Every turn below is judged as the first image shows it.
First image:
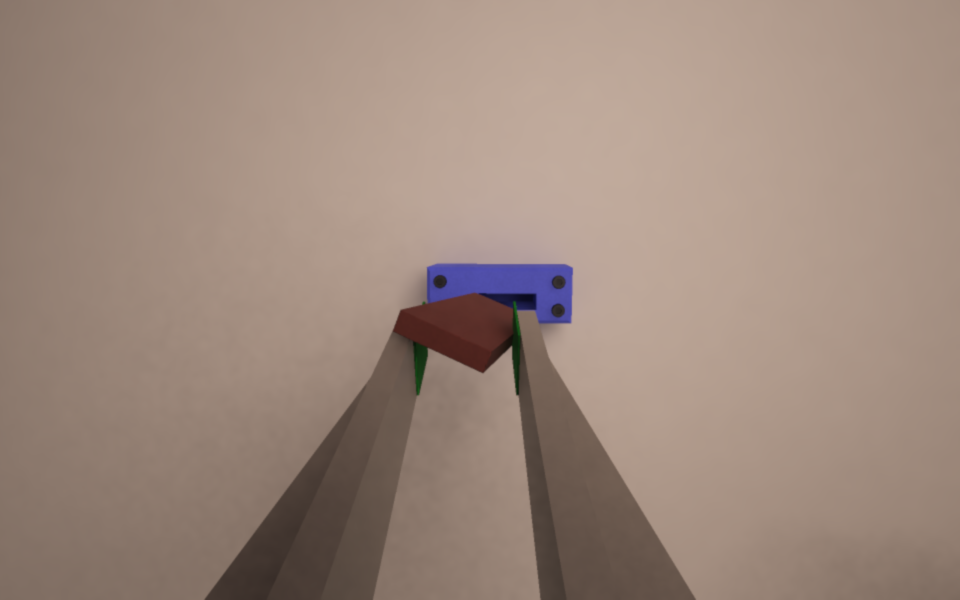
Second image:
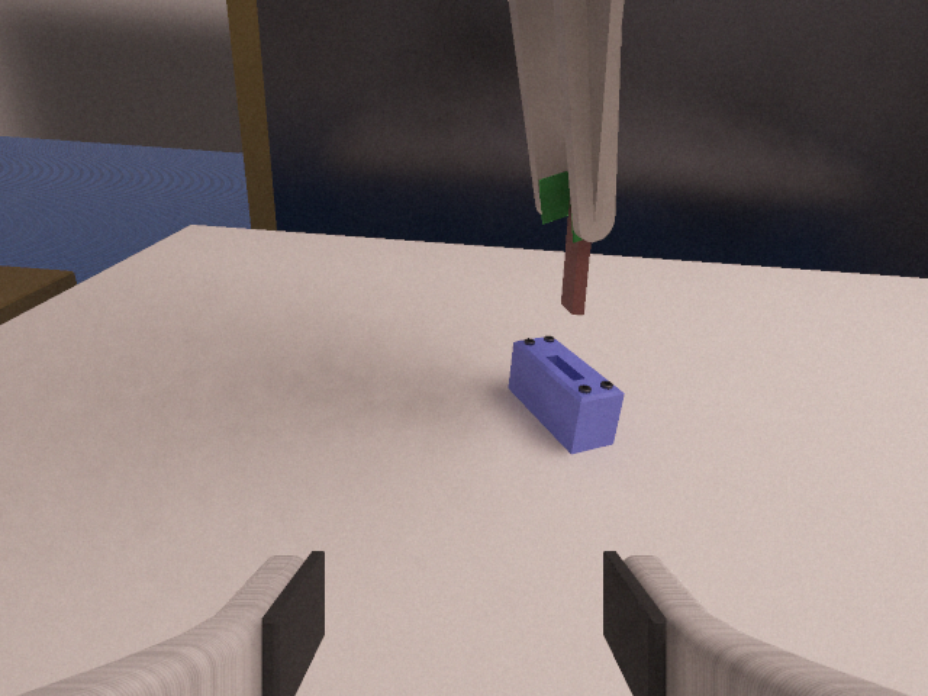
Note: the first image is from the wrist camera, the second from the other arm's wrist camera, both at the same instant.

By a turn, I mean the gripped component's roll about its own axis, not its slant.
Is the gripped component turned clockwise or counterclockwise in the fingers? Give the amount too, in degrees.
clockwise, 22°
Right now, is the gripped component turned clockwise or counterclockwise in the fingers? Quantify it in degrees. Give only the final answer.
clockwise, 22°
